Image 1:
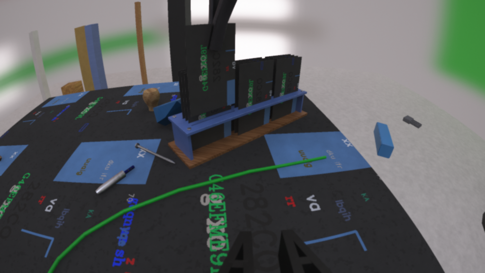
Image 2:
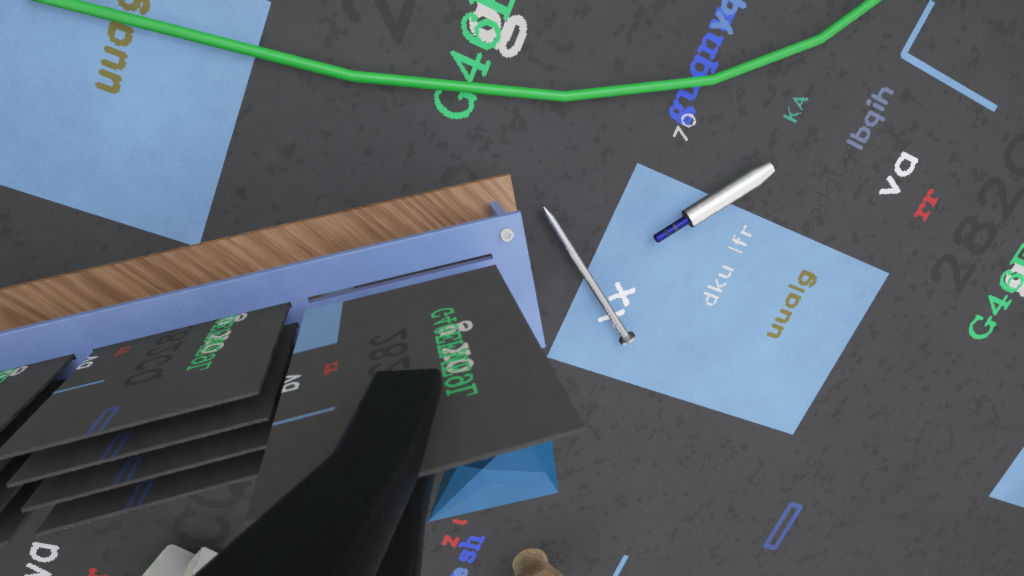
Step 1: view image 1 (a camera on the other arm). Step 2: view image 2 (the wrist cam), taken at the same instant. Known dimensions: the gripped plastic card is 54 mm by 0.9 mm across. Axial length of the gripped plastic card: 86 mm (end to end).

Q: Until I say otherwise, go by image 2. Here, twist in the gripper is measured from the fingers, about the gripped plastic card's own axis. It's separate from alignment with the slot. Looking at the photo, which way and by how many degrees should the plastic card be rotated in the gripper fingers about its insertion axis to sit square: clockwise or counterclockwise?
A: clockwise, 6°
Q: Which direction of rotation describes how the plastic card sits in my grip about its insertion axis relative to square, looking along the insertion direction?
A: Counterclockwise
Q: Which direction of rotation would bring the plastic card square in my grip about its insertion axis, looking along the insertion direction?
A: Clockwise
